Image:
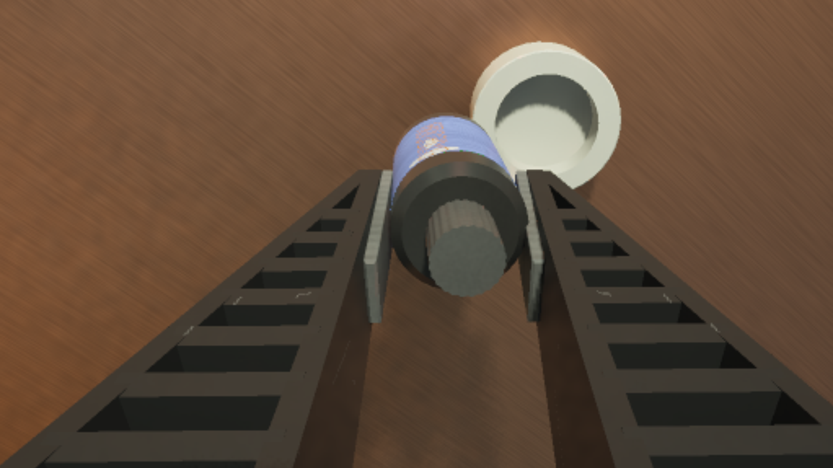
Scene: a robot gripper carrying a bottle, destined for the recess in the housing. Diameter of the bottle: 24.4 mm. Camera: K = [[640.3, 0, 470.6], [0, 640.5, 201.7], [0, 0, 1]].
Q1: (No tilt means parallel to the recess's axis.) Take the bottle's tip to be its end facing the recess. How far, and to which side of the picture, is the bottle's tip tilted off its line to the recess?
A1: 4° to the left
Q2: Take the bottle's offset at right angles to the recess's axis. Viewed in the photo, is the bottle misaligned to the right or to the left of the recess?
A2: Left
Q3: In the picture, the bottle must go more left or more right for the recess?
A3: More right
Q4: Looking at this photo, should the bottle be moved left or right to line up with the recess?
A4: It should be moved right.
